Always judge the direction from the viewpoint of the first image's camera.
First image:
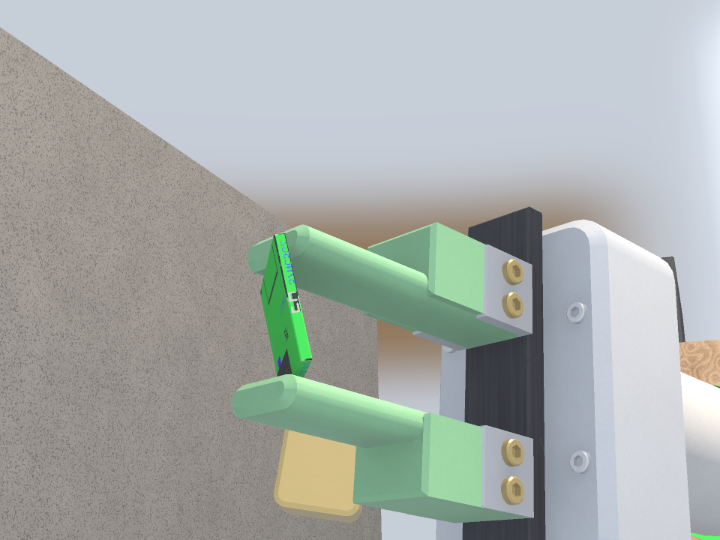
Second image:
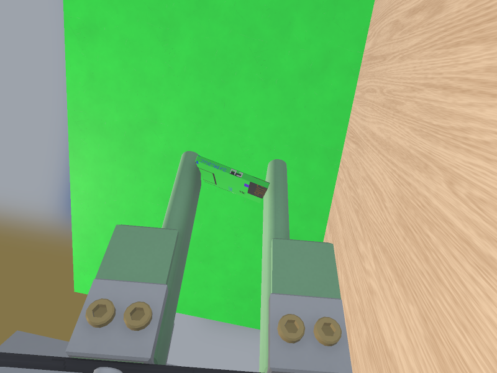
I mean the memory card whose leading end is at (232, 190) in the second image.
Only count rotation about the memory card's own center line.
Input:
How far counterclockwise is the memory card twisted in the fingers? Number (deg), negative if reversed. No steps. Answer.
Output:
+16
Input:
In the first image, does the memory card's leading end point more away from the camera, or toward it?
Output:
toward
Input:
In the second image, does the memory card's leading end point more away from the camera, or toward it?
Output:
away
